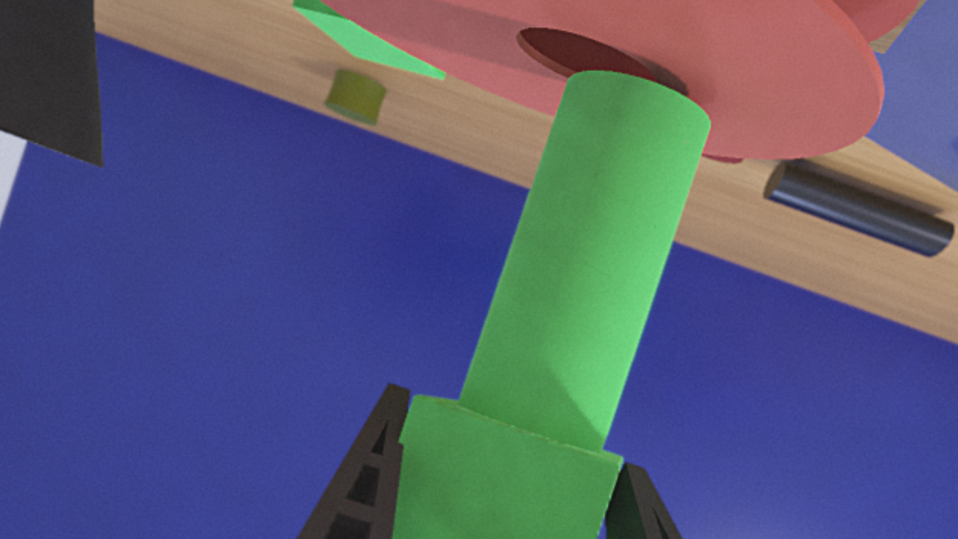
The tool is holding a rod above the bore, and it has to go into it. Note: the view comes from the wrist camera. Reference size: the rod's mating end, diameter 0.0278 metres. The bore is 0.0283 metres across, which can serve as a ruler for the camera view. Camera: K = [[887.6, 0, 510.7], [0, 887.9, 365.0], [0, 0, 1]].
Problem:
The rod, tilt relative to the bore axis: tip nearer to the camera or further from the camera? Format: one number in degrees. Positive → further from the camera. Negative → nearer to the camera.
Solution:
+4
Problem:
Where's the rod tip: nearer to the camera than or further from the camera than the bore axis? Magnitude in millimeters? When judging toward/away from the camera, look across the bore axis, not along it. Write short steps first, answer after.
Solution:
Tip at x=637, y=106, bore at x=586, y=63
Gap along the axis ≈ 5.0 mm
Pushed straight in, it lands at x=647, y=80
Its miss has a component of 4.1 px nearer to the camera
Scale that way ≈ 1.63 px/mm
Offset = 4.1 / 1.63 = 2.5 mm
=> nearer, 2.5 mm
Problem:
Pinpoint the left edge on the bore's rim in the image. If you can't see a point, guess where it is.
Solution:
x=516, y=37
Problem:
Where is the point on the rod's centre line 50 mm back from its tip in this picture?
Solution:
x=551, y=361
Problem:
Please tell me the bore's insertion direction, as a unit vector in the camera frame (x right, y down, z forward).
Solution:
[0.34, -0.94, -0.05]
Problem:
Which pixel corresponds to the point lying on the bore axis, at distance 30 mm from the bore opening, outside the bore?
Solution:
x=532, y=214
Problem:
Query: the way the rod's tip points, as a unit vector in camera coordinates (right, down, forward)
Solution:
[0.32, -0.95, 0.02]
